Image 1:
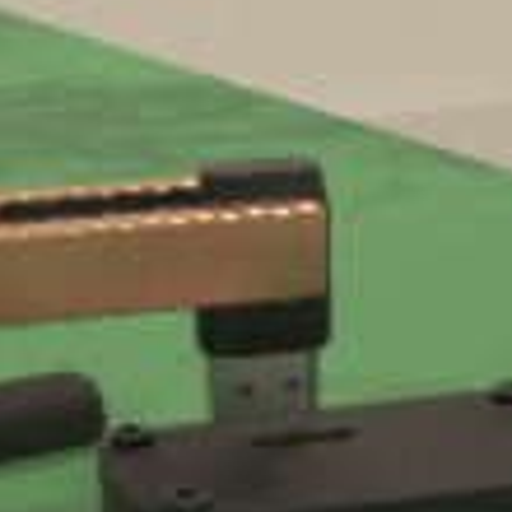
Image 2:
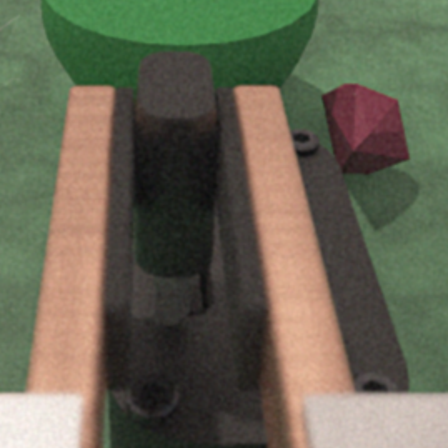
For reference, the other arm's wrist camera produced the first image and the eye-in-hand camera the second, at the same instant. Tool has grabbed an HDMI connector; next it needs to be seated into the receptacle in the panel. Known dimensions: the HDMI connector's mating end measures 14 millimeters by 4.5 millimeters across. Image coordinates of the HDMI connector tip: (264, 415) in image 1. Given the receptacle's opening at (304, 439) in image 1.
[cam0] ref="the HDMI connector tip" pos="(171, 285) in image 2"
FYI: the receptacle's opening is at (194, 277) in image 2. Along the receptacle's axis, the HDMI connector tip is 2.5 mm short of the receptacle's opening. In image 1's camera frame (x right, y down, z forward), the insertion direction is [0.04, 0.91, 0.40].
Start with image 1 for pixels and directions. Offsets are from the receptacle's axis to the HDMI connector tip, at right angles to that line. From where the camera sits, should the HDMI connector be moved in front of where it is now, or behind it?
in front
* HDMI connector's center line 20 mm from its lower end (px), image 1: (261, 259)
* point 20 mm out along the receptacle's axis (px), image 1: (303, 282)
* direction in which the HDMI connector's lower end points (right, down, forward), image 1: [0.04, 0.91, 0.40]
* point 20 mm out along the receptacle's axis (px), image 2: (199, 160)
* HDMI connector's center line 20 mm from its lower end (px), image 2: (174, 164)
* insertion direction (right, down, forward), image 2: [0.00, 0.83, 0.56]
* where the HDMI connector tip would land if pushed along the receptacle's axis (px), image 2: (171, 299)
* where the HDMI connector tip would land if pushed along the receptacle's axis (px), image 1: (264, 434)

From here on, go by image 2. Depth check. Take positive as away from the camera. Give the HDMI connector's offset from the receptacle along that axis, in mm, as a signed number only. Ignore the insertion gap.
-4.4

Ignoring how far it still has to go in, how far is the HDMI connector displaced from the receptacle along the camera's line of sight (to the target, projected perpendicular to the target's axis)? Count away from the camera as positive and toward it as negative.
-4.4 mm
